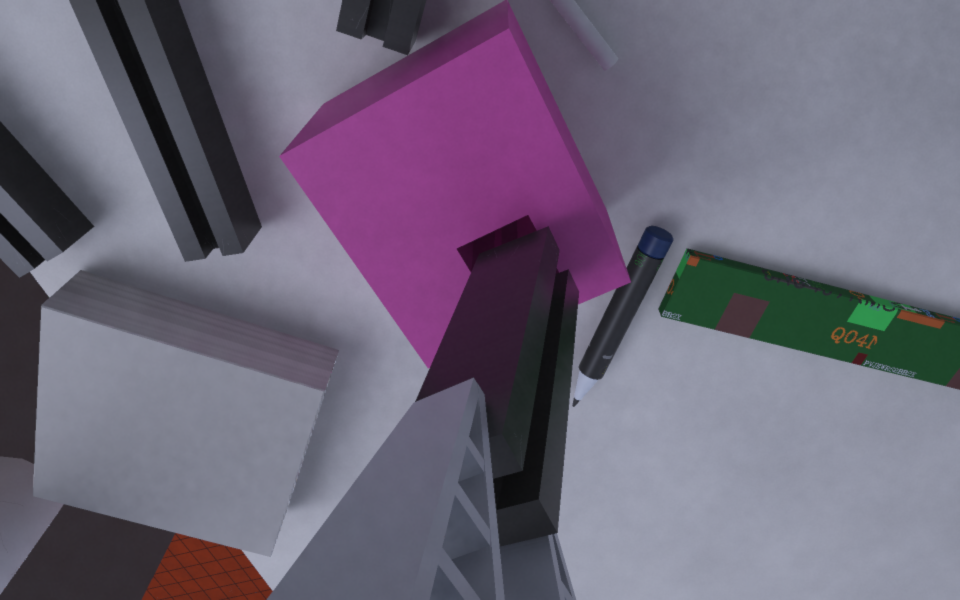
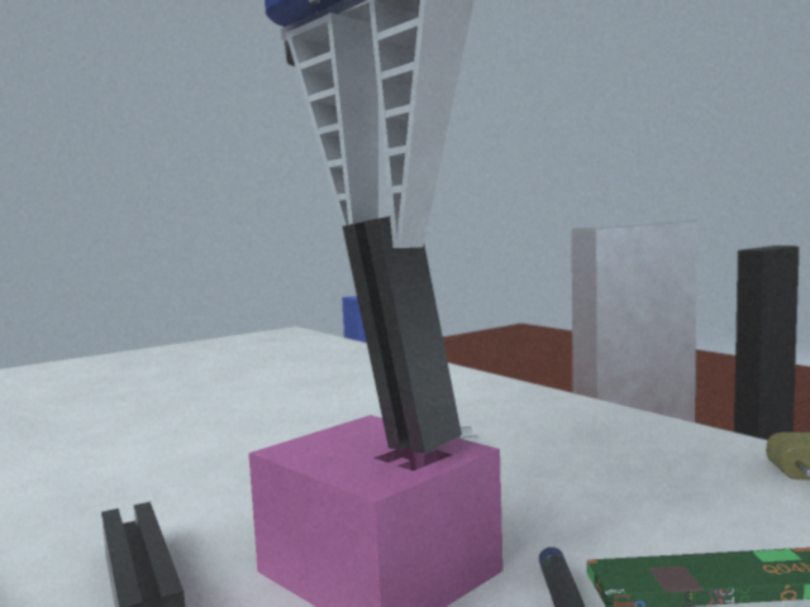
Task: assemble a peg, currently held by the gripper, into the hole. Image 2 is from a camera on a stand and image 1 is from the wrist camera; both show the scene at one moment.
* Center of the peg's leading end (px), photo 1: [529, 272]
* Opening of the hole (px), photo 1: [509, 263]
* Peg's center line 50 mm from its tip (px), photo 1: [510, 348]
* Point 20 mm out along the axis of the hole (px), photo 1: [510, 293]
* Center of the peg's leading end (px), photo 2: [425, 441]
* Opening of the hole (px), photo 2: [412, 456]
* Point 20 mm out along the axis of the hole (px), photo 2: [411, 415]
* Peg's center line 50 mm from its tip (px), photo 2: [404, 340]
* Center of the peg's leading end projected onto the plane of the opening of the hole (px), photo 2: [425, 454]
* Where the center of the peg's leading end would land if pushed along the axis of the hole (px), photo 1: [528, 263]
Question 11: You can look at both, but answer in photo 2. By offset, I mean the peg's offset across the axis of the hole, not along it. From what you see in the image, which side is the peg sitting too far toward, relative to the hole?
The right
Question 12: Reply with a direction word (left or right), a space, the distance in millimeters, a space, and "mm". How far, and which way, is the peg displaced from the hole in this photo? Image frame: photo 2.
right 6.1 mm
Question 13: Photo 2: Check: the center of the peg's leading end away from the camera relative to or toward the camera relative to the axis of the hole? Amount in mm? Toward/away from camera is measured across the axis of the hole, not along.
Away, 1.9 mm
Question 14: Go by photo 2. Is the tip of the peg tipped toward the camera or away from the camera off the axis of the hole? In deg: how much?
Toward, 1.2°
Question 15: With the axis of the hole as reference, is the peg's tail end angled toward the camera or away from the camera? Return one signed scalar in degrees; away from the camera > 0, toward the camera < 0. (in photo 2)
1.2
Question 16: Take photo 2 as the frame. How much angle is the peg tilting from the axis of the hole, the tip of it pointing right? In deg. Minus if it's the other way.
8.9
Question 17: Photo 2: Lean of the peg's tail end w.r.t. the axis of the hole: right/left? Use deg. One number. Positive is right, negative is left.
-8.9
